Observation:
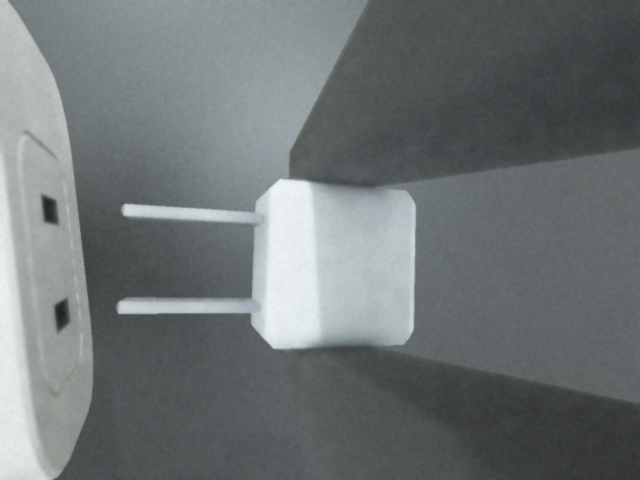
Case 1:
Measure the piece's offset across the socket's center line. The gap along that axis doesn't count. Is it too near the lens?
No

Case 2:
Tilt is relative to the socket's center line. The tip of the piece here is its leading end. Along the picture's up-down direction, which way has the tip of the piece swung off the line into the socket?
Upward

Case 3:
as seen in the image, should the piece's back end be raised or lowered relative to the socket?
it should be raised.

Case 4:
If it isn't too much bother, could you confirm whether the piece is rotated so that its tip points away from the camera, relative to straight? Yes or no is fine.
Yes
